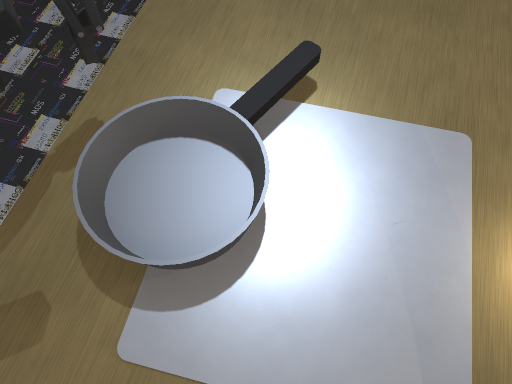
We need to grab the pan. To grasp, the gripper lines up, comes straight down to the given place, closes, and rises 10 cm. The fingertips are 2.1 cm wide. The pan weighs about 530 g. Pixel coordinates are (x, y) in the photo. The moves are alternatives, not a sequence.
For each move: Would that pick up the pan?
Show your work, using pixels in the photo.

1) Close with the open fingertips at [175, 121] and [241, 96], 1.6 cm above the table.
Way in: a finger hits the pan at [166, 97].
Answer: No

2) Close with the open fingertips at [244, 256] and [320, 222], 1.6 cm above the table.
Way in: a finger hits the pan at [236, 236].
Answer: No
